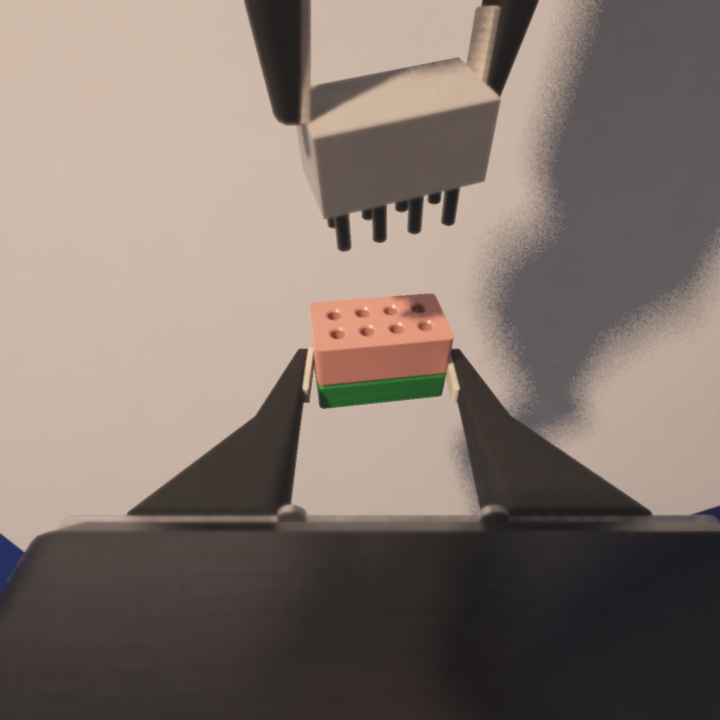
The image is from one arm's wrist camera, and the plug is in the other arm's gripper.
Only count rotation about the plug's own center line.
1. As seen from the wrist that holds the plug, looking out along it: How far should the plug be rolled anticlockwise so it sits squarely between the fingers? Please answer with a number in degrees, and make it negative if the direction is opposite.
8

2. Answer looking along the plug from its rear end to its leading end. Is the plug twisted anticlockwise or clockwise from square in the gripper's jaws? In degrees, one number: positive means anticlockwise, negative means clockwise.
-8
